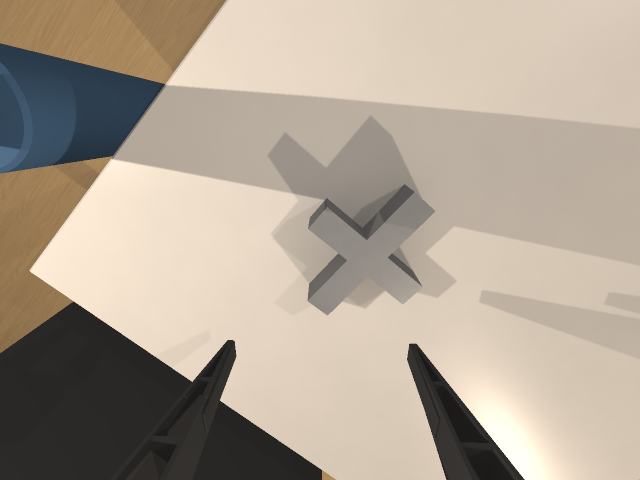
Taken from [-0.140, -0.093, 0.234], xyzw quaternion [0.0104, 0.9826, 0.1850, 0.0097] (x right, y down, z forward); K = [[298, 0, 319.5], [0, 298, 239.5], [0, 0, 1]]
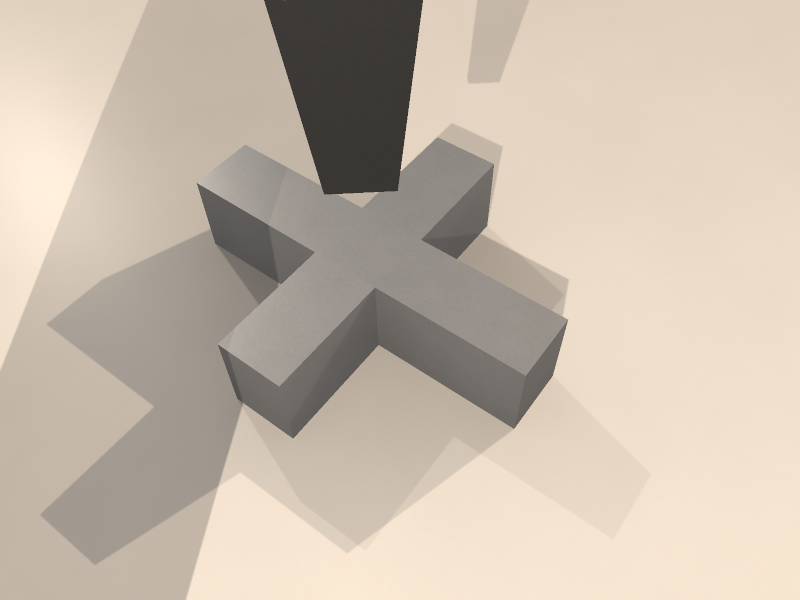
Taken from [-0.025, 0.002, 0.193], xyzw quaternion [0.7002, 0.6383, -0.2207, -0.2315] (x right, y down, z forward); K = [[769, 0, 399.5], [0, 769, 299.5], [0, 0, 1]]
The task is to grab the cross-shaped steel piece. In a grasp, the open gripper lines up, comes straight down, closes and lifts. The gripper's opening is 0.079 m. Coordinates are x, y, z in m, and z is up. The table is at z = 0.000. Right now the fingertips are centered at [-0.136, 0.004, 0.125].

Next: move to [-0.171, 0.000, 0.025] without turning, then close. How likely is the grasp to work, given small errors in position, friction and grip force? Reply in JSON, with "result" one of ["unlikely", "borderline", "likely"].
{"result": "likely"}

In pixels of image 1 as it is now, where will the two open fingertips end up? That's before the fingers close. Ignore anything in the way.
[316, 252] and [420, 253]

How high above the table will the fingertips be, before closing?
0.025 m

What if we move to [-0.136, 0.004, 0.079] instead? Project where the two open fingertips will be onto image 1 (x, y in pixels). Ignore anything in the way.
[256, 295] and [388, 297]

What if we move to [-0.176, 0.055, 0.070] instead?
[324, 351] and [439, 353]

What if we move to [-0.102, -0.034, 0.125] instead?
[142, 276] and [331, 279]
